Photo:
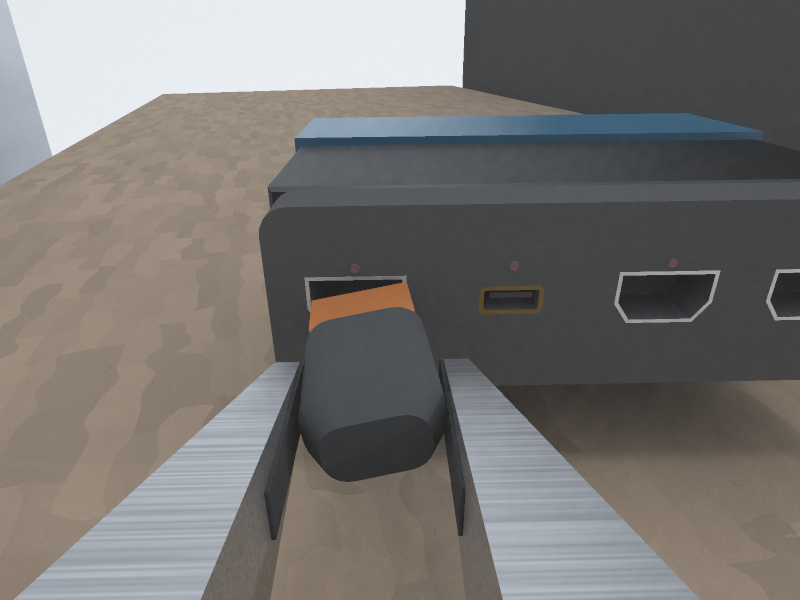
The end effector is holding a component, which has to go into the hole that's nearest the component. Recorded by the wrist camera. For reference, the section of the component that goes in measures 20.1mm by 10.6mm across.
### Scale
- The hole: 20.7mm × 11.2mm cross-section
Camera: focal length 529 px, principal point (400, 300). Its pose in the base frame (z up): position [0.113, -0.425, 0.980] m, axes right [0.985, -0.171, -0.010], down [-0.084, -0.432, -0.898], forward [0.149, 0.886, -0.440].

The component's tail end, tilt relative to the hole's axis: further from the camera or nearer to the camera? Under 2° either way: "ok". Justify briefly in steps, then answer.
Tip at (364, 312)
30 mm back along its center line: (372, 397)
If it were straight, that would be at (356, 398)
The difference has a component of 1.7 px nearer to the camera
At about 5.05 px/mm, that's 1.7 / 5.05 = 0.3 mm
Its tail end leans asin(0.3 / 30) = 1° that way, so its tip points further from the camera
Answer: ok

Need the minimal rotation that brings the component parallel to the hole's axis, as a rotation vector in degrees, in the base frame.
[0, 0, -5]

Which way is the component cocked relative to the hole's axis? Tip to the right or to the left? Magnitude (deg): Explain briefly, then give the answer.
Tip at (364, 312)
30 mm back along its center line: (372, 397)
If it were straight, that would be at (356, 398)
The difference has a component of 15.5 px to the right
At about 6.18 px/mm, that's 15.5 / 6.18 = 2.5 mm
Its tail end leans asin(2.5 / 30) = 5° that way, so its tip points to the left
Answer: Left, 5°

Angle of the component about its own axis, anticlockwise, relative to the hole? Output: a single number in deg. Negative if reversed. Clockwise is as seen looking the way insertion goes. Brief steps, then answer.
Across its tip, its midline runs from (317, 322) to (410, 303)
Matched to the hole, that would run from (316, 315) to (411, 310)
So it's rolled about 9° anticlockwise
Answer: +9

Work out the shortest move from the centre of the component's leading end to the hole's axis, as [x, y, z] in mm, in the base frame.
[-2.0, 0.3, -1.0]

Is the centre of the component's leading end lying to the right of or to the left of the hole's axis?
Right

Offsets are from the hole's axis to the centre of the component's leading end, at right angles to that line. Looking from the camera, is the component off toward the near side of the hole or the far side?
Near side
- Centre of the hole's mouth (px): (356, 302)
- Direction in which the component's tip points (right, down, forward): [-0.10, -0.44, 0.89]

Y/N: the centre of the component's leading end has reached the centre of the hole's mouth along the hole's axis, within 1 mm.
No
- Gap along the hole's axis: 6.8 mm
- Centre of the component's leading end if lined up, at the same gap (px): (355, 316)
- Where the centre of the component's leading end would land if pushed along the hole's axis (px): (365, 298)
